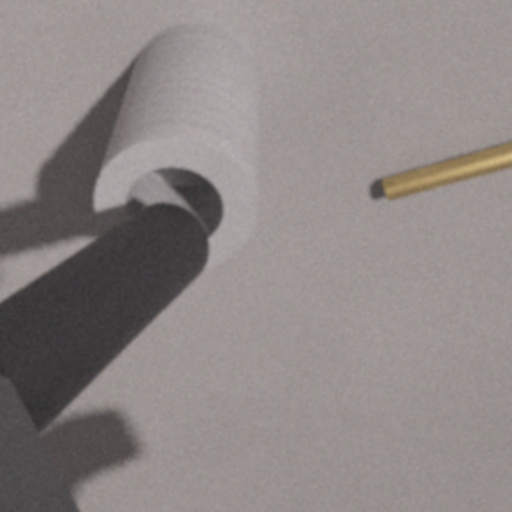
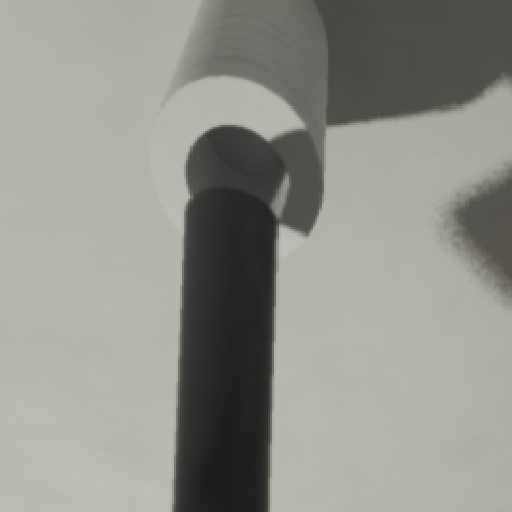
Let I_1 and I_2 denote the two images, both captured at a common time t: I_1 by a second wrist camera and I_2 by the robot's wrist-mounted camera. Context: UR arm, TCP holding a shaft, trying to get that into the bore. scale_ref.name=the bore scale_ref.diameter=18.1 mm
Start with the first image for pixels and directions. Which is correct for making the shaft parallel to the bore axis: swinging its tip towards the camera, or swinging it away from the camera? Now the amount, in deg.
towards, 16 deg
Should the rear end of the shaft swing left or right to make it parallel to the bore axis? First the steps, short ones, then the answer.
Tip at [167, 244]
30 mm back along its center line: [87, 309]
If it were straight, that would be at [145, 374]
The difference has a component of 67.0 px left
At about 7.09 px/mm, that's 67.0 / 7.09 = 9.4 mm
Its rear end leans asin(9.4 / 30) = 18° that way, so its tip points right
Answer: right
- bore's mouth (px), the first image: [173, 208]
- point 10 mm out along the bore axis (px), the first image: [168, 241]
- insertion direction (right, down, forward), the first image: [0.22, -0.60, 0.77]
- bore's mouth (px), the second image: [238, 186]
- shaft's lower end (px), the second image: [232, 221]
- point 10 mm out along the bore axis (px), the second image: [232, 220]
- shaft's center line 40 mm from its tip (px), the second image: [223, 462]
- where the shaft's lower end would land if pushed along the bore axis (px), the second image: [239, 185]
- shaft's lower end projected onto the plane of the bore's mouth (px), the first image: [173, 209]
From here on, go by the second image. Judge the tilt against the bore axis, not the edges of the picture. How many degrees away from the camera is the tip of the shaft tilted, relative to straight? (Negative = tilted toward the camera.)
-23°
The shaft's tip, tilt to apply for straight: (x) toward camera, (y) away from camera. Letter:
y
